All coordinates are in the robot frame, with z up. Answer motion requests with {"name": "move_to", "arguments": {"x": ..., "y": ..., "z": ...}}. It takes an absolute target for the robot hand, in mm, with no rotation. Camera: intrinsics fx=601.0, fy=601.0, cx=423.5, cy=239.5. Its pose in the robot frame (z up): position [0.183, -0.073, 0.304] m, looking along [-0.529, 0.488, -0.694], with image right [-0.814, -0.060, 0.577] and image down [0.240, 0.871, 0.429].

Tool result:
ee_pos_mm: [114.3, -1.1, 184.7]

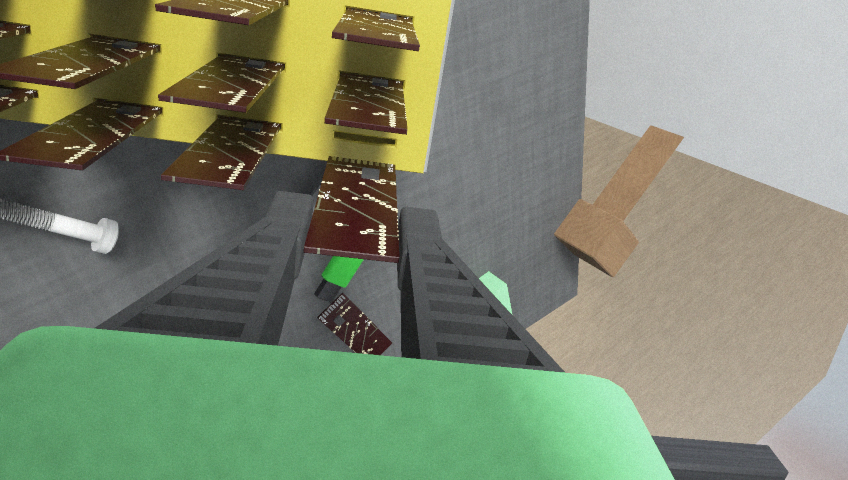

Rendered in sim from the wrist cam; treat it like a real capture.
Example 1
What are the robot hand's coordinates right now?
[114.3, -1.1, 184.7]

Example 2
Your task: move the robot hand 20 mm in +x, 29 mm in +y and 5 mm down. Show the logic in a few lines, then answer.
Now at [114.3, -1.1, 184.7]
Move by [20.0, 29.0, -5.0]
x: 114.3 + 20.0 = 134.3
y: -1.1 + 29.0 = 27.9
z: 184.7 - 5.0 = 179.7
Answer: {"name": "move_to", "arguments": {"x": 134.3, "y": 27.9, "z": 179.7}}
